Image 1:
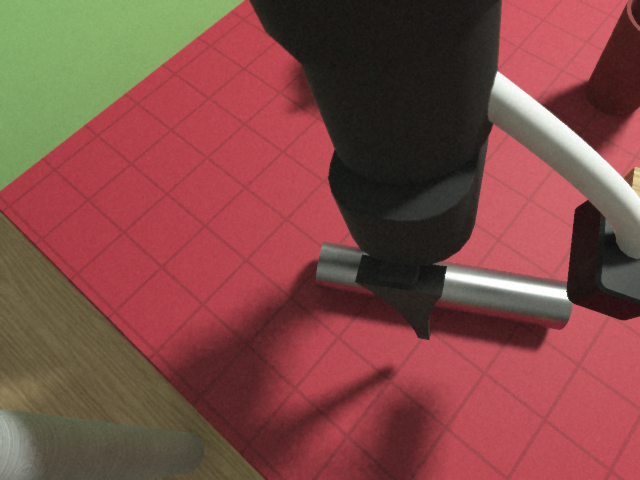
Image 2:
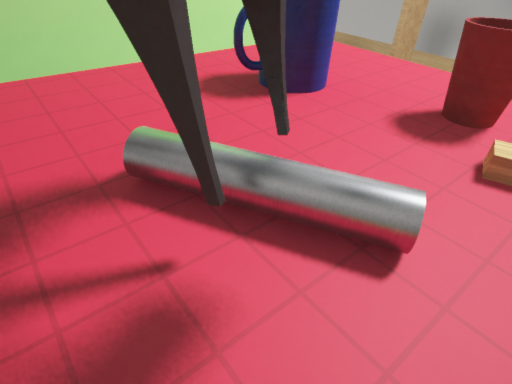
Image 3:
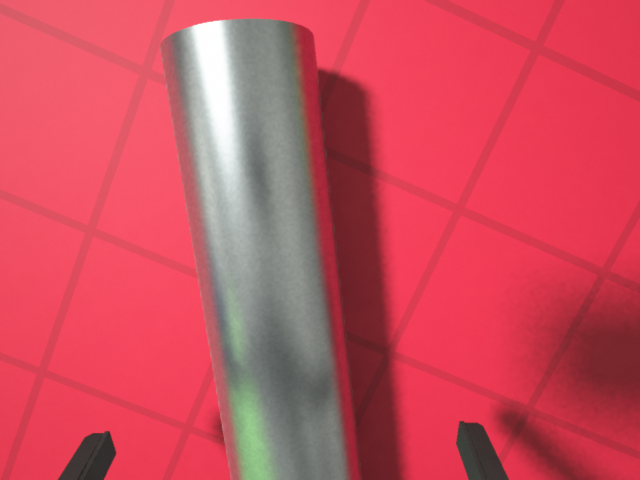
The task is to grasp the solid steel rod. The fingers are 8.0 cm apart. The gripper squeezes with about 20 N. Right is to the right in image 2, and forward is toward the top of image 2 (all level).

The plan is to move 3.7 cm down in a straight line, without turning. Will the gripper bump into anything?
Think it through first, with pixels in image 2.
Path of the gripper's tip: (256, 163) to (253, 211)
Height above the table: 3.0 cm to -0.6 cm
After 2.9 cm, a finger hits the table at (274, 171).
Answer: Yes.
